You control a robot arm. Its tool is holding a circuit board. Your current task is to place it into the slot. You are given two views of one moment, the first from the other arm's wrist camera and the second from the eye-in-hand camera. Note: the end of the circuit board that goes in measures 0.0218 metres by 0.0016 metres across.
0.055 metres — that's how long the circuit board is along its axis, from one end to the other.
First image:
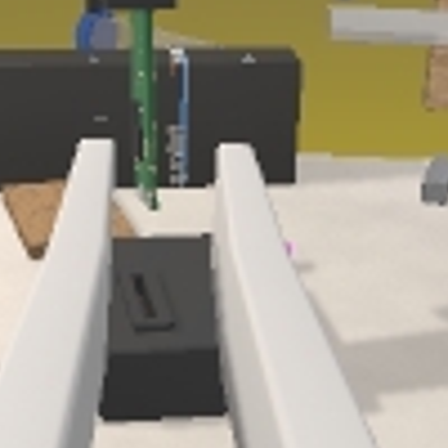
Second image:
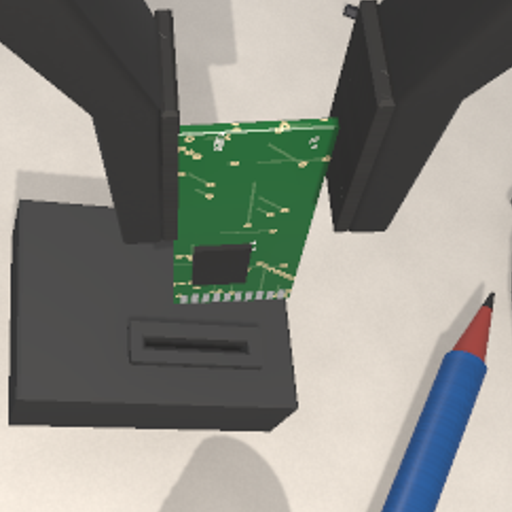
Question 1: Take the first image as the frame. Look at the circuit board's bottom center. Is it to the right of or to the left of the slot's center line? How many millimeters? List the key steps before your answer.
Bottom at (146, 204), slot at (144, 294)
Gap along the axis ≈ 22.9 mm
Pushed straight in, it lands at (144, 294)
Its miss has a component of 0.5 px to the right
Scale that way ≈ 4.29 px/mm
Offset = 0.5 / 4.29 = 0.1 mm
So: 0.1 mm right
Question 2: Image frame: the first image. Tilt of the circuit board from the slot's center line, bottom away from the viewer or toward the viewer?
toward
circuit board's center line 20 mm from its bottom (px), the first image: (144, 115)
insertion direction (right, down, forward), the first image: [-0.03, 0.92, 0.40]
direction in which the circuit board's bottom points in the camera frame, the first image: [0.03, 0.99, 0.16]
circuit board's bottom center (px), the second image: (230, 297)
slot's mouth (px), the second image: (197, 344)
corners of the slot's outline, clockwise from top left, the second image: (144, 335), (248, 340), (249, 352), (145, 347)
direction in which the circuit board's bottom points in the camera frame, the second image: [0.02, 0.39, 0.92]
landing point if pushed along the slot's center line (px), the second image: (197, 343)
